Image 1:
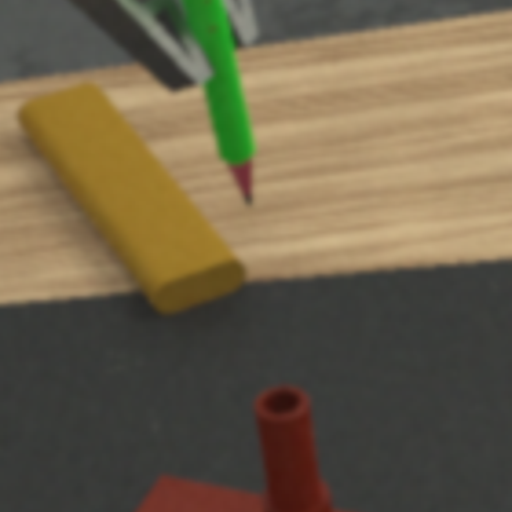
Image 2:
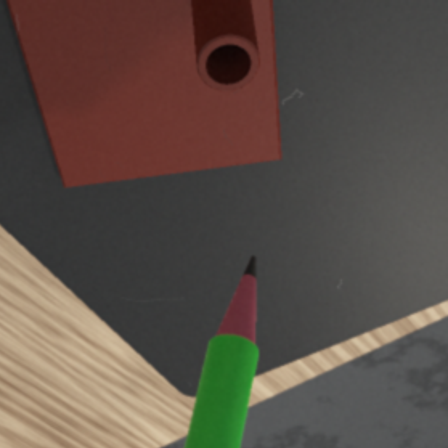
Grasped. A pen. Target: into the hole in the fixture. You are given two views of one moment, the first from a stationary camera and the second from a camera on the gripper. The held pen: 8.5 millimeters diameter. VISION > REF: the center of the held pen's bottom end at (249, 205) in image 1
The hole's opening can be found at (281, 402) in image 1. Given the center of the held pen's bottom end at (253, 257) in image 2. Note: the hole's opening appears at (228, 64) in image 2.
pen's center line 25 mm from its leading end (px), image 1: (232, 132)
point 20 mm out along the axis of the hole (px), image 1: (271, 336)
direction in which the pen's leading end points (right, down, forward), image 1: [0.10, 0.54, 0.84]
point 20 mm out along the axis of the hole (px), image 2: (235, 126)
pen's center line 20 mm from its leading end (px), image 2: (232, 352)
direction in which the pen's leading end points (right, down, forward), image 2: [0.20, -0.87, 0.45]
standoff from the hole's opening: 57 mm
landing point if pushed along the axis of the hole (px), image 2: (230, 60)
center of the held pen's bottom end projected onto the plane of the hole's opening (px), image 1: (278, 400)
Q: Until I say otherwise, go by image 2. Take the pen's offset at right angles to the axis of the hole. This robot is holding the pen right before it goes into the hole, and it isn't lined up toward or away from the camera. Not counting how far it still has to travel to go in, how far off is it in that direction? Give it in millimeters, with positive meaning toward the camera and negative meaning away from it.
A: +1 mm
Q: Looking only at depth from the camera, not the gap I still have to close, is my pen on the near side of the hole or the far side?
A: It's on the near side.
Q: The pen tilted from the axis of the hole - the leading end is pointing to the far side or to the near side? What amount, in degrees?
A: 5° to the near side
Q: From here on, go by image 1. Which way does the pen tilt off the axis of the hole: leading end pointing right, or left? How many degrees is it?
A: 3° right
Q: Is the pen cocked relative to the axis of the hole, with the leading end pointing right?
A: yes
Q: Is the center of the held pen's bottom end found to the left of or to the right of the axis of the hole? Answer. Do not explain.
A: left
